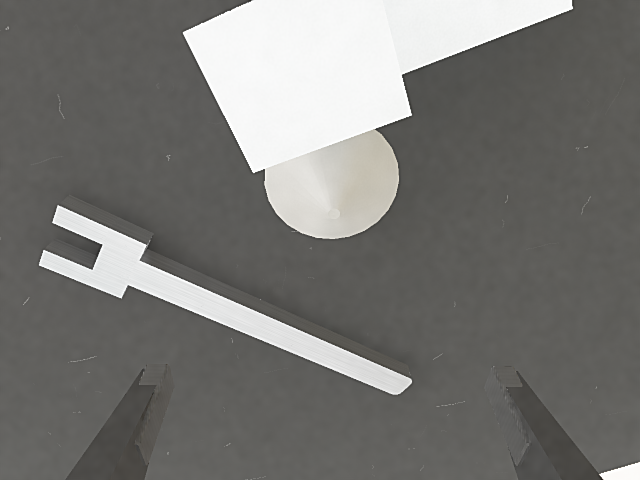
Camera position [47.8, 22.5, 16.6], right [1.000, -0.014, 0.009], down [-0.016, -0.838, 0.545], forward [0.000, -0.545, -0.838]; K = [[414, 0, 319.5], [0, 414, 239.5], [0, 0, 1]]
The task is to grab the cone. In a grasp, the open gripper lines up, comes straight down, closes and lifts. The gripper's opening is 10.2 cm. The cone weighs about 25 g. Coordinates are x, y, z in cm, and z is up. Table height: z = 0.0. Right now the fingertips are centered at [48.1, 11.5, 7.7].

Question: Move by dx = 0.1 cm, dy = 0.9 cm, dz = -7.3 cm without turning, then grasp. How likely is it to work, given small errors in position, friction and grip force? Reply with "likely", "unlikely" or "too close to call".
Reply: unlikely
